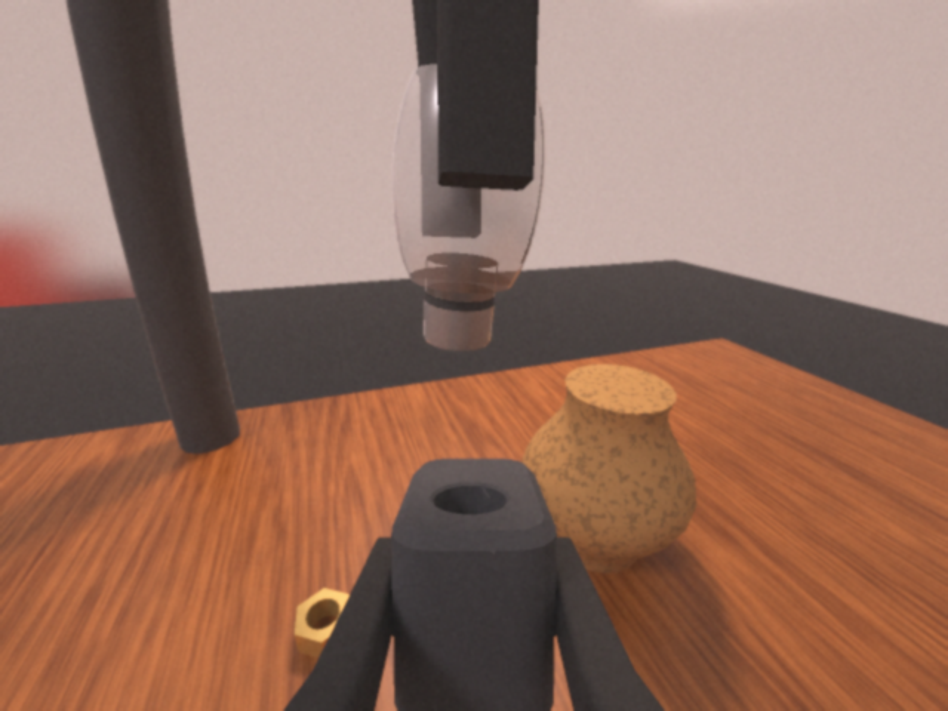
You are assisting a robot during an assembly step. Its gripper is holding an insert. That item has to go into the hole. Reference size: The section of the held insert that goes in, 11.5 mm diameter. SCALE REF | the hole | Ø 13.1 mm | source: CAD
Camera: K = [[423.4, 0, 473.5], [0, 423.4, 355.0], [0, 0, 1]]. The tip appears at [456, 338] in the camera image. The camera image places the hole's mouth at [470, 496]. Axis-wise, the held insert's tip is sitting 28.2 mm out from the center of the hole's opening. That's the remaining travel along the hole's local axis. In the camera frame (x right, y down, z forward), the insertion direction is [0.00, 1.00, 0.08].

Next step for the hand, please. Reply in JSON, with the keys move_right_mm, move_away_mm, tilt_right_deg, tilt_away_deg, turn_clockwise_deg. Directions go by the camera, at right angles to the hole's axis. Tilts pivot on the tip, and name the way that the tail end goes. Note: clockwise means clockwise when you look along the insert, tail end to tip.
{"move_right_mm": 2.3, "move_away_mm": 0.5, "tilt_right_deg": -4, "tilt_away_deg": 20, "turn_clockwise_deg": 0}
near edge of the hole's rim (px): [470, 513]
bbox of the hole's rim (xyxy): [433, 483, 506, 512]
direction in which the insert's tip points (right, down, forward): [-0.08, 0.91, 0.41]
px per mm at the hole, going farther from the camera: 2.3
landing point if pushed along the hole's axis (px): [457, 498]
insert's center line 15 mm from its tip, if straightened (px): [456, 249]
